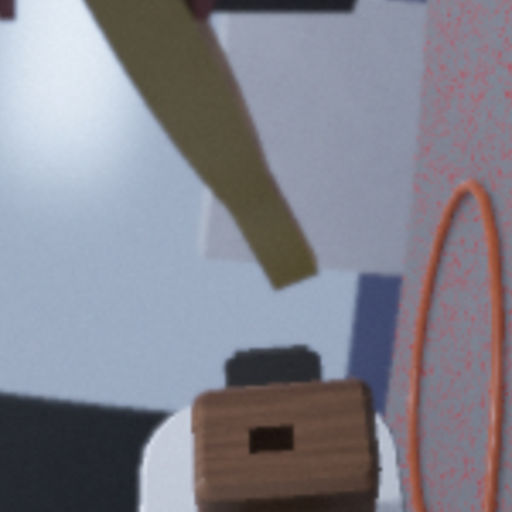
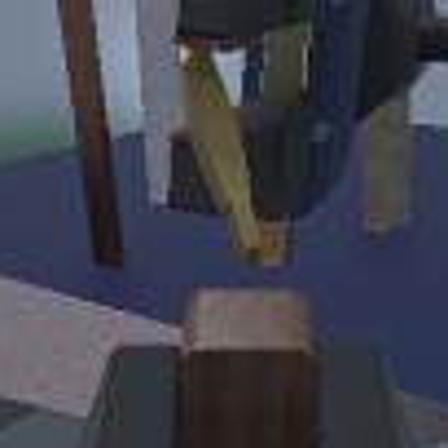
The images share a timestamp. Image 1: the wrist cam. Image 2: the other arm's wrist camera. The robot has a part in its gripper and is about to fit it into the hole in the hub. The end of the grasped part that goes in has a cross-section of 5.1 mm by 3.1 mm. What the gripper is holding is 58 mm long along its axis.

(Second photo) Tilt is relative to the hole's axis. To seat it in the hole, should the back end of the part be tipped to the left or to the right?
right
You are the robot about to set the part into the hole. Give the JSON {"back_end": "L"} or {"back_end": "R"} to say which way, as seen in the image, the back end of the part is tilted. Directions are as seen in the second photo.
{"back_end": "L"}
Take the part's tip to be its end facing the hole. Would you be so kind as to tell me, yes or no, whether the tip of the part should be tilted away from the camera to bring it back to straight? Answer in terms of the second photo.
No
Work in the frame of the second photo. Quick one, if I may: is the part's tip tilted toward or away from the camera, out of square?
Away
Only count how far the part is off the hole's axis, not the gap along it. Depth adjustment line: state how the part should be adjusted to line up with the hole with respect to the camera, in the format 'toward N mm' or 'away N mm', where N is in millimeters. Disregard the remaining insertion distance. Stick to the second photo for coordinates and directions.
toward 3.2 mm
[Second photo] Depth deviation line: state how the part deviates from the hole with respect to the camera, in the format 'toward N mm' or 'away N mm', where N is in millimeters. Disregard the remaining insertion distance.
away 3.2 mm
